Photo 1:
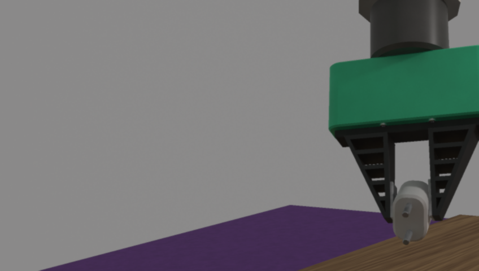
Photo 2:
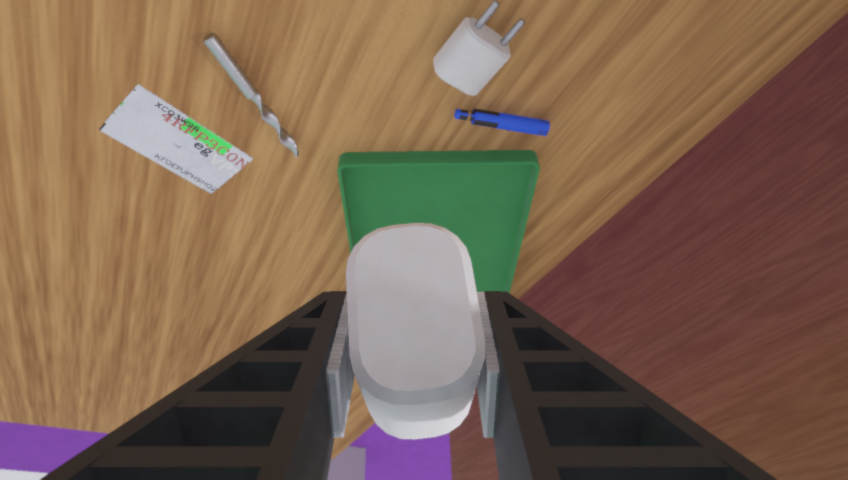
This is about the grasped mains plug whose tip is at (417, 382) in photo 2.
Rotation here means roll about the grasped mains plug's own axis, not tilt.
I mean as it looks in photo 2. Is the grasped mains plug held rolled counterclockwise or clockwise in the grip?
counterclockwise
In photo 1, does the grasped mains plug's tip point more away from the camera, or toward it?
toward
